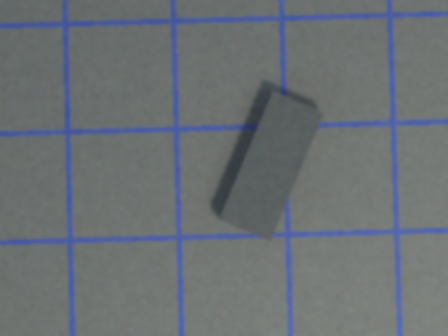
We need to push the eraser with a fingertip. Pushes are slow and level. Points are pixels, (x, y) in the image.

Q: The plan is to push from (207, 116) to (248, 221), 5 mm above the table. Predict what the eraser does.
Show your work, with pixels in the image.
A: In the image, it goes mostly down.
The center of mass is at (271, 167).
The push's line passes left of the center of mass.
Pushing down, left of the center of mass, turns it counterclockwise.
Answer: It slides, and turns counterclockwise by about 30° (seen from above).
